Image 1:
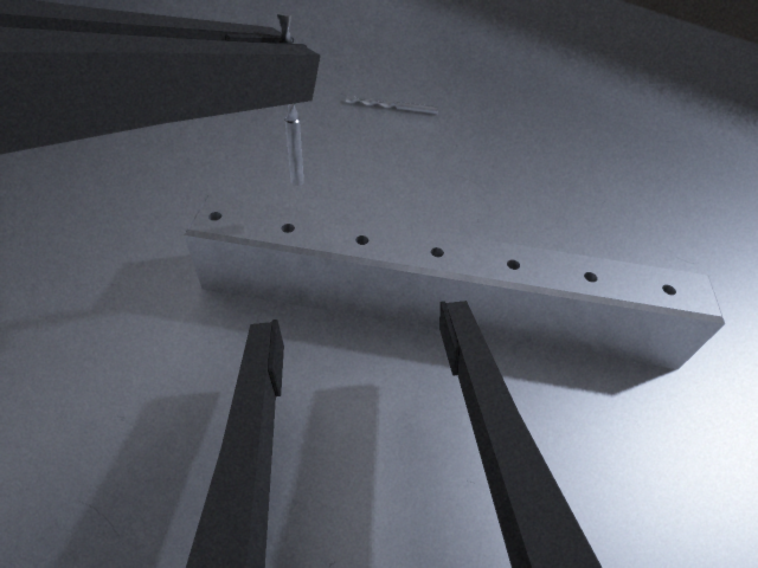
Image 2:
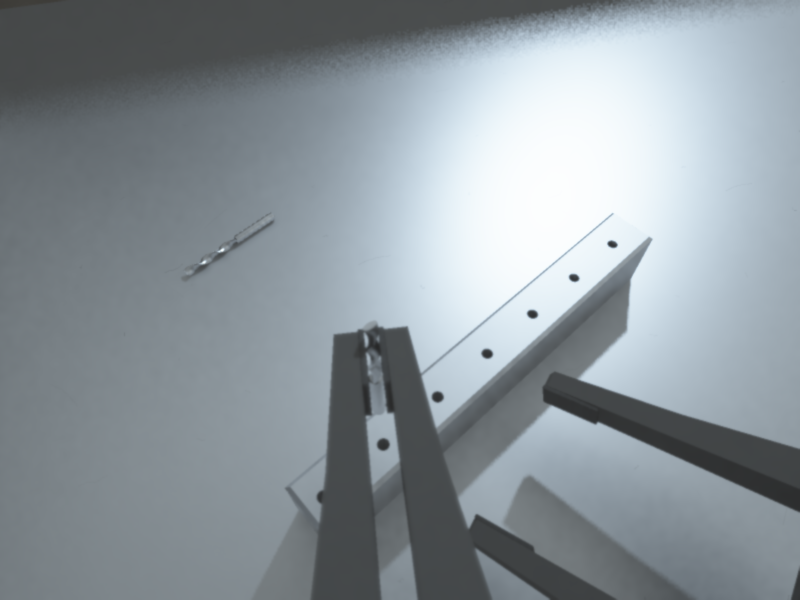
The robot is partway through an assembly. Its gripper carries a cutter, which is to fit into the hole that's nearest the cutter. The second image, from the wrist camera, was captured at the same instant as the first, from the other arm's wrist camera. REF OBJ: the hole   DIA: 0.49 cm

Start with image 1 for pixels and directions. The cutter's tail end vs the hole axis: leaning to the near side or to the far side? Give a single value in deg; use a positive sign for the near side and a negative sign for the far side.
0.0
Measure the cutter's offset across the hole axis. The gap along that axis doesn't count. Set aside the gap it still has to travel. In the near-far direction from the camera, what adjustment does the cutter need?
Move it nearer the camera.
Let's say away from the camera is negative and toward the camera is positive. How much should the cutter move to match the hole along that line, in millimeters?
+4 mm
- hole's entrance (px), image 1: [288, 228]
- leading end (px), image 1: [297, 182]
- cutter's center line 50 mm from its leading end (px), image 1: [285, 36]
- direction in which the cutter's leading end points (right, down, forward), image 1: [-0.07, 0.64, 0.77]
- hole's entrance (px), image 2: [383, 444]
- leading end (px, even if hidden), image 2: [379, 409]
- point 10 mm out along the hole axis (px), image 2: [382, 434]
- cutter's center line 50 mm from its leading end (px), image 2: [371, 336]
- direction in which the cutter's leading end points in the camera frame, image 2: [0.01, 0.56, 0.83]
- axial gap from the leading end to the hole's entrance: 18 mm
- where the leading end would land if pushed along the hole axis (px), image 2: [381, 428]
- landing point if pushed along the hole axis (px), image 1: [300, 220]
